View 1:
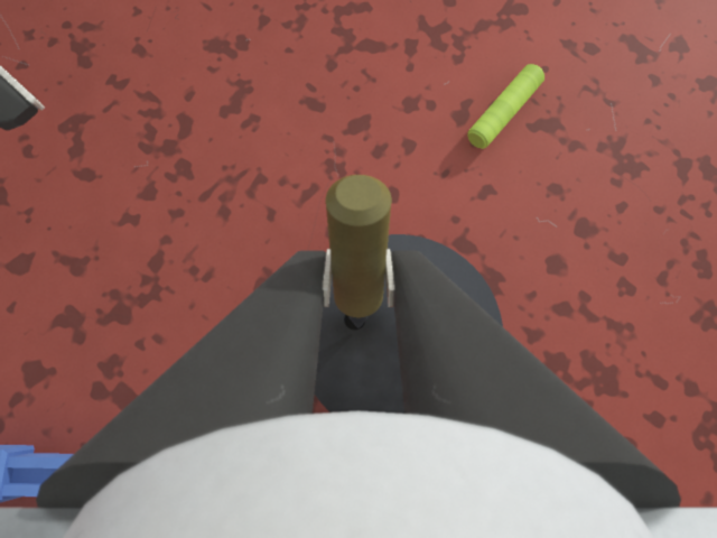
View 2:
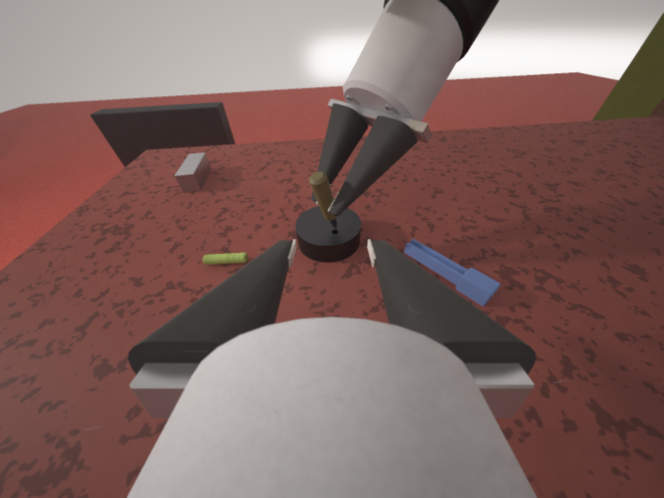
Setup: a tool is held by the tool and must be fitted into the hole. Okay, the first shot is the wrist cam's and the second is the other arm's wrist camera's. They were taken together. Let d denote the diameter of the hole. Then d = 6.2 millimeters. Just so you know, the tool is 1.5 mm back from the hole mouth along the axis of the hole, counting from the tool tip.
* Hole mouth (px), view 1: [354, 319]
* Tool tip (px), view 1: [358, 326]
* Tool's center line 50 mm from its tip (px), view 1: [358, 219]
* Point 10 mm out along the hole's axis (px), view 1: [355, 313]
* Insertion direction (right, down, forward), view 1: [-0.02, 0.26, 0.97]
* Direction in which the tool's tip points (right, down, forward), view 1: [0.00, 0.52, 0.85]
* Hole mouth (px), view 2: [334, 231]
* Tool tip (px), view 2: [336, 228]
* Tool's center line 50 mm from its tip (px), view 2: [320, 185]
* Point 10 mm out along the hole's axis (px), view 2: [334, 222]
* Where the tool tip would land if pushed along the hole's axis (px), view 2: [336, 230]
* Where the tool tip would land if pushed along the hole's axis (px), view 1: [358, 327]
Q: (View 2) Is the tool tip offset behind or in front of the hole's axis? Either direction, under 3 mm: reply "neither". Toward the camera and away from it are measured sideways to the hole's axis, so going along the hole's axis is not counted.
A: neither
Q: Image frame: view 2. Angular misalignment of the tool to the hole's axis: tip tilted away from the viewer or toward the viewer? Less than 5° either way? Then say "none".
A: Away
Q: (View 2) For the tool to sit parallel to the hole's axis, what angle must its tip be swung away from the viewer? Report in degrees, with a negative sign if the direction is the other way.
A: -12
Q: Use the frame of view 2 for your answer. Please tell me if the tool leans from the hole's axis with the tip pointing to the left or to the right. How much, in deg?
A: Right, 12°
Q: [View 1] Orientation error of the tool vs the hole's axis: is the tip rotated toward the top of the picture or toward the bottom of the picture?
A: Down
